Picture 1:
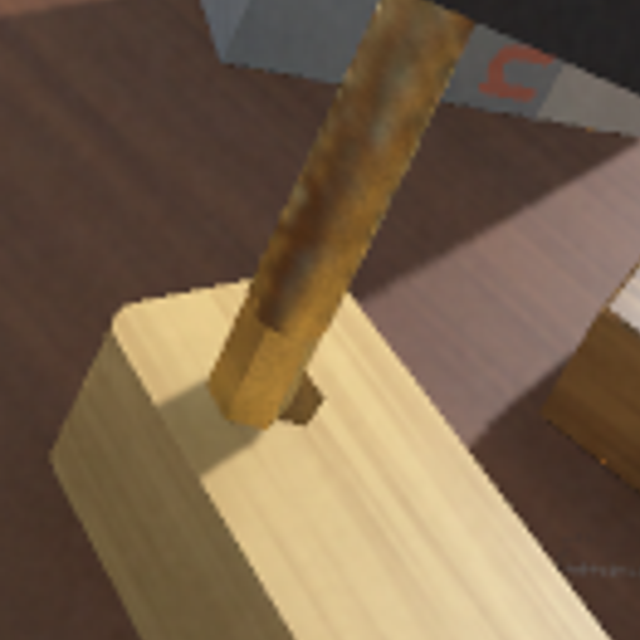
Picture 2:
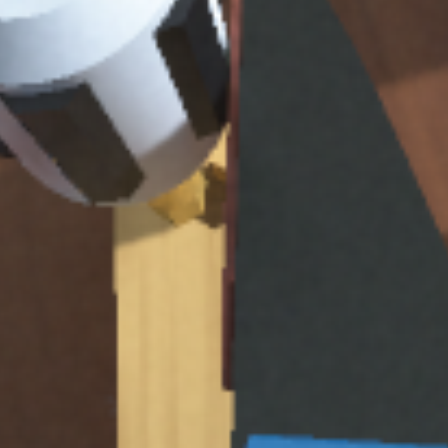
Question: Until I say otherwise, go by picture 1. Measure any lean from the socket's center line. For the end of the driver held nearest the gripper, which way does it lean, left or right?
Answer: left

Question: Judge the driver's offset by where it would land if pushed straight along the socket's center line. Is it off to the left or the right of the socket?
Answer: left

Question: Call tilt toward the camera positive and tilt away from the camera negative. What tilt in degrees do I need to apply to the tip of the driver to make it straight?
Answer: +1.9°

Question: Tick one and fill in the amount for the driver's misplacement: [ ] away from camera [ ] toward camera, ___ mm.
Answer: Toward camera, 3 mm

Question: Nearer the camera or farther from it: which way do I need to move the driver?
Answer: Farther from it.
